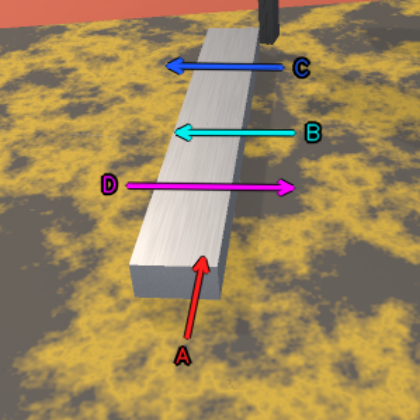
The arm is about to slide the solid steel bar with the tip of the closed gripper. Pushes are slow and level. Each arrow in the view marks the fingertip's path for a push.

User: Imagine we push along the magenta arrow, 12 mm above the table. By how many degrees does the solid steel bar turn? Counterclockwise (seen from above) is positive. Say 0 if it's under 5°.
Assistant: 29
